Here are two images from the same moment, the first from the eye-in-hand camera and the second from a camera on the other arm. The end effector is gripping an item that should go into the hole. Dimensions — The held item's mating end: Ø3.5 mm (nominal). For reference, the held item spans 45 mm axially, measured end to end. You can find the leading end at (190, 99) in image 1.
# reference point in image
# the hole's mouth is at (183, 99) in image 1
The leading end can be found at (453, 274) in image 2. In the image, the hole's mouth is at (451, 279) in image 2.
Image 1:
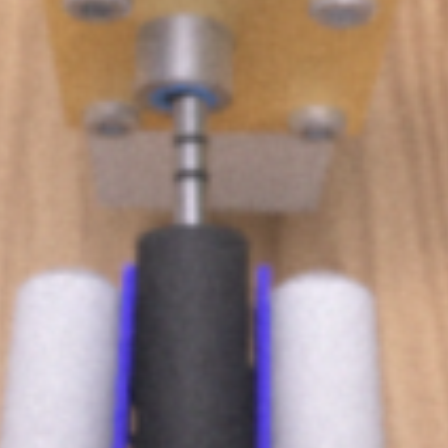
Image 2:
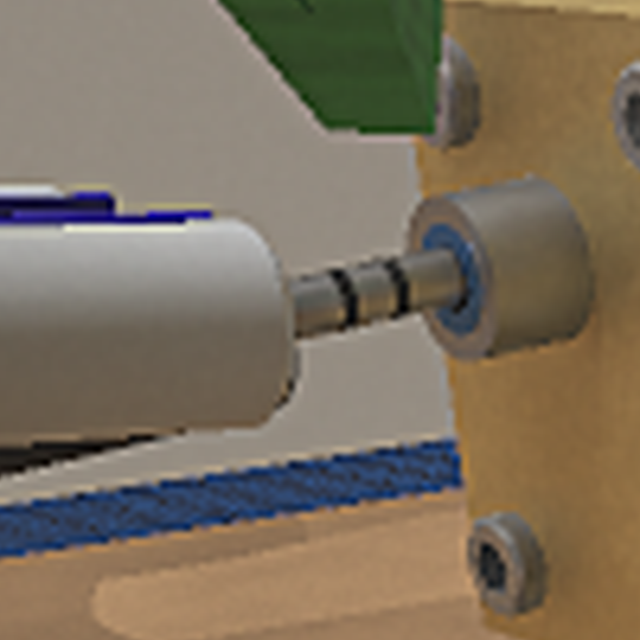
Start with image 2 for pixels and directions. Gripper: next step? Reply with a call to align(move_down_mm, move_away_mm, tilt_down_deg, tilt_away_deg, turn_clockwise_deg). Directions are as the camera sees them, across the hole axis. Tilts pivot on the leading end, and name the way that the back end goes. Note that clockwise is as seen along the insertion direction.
align(0.2, 0.8, 0, 2, 0)
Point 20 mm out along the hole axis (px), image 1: (176, 307)
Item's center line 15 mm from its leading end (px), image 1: (191, 252)
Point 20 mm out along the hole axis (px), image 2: (144, 345)
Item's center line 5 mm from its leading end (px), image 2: (382, 290)
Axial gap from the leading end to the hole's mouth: 0 mm
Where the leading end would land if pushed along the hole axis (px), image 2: (456, 274)
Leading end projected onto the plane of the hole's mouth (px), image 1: (190, 97)
